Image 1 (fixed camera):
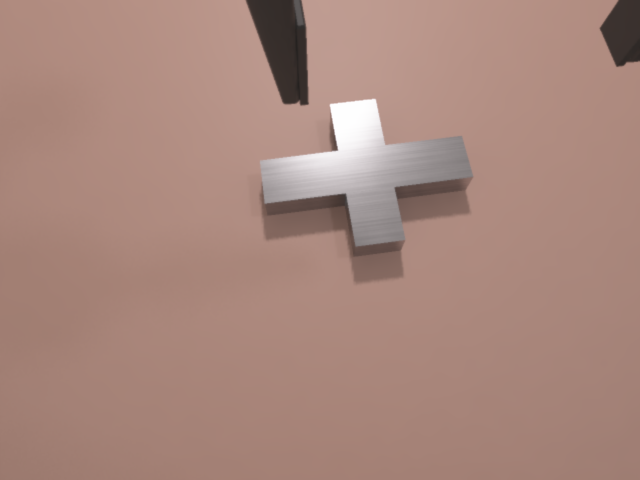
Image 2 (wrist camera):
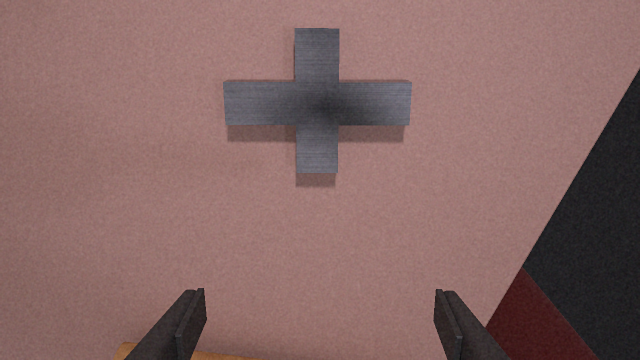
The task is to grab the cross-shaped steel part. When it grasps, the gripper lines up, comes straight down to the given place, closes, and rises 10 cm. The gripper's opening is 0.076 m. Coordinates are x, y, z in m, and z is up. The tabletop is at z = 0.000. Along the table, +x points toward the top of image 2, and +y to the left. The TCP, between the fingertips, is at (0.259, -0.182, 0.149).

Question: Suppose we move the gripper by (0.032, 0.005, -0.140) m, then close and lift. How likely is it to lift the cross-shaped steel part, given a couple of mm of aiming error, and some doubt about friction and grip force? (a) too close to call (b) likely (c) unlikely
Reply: c

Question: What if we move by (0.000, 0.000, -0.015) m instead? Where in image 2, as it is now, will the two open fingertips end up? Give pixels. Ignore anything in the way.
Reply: (215, 281) and (425, 281)

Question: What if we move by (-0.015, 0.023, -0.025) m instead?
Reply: (166, 300) and (358, 301)

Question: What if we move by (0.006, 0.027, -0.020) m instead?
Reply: (145, 258) and (349, 259)
